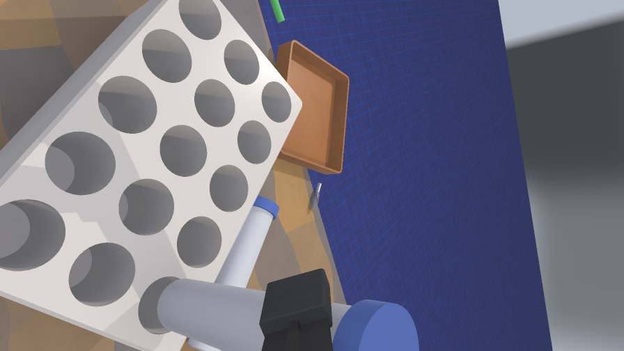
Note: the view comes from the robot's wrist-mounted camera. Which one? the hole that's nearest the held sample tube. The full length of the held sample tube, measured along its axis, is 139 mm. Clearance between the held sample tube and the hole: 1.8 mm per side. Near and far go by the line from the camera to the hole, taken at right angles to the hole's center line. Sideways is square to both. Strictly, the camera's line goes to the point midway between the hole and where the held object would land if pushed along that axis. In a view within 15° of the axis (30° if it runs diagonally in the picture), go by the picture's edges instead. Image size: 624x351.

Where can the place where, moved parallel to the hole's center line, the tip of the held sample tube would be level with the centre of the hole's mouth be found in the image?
(170, 301)

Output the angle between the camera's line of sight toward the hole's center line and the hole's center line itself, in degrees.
31.1°

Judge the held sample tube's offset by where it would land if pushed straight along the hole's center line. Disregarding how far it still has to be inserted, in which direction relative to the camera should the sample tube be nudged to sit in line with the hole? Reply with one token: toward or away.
toward

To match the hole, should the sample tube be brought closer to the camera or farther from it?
Closer

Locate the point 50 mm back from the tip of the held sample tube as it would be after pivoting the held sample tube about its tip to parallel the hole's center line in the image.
(237, 321)

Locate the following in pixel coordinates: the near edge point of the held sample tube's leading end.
(161, 298)

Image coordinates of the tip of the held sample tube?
(181, 304)

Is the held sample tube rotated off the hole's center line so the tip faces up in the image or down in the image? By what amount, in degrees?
down, 0.7°

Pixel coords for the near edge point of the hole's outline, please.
(141, 297)

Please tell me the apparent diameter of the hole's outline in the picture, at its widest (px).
62 px

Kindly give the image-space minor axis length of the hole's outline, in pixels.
48 px

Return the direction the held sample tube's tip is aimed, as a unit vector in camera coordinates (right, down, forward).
[-0.71, 0.11, 0.70]

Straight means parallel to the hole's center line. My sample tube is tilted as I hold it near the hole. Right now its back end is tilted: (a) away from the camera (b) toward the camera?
b

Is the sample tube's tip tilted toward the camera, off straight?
No.

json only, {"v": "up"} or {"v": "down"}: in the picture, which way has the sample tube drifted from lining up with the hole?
{"v": "up"}

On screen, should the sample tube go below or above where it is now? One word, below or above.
below

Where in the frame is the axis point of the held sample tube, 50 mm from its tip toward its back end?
(231, 317)

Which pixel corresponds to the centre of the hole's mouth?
(165, 304)
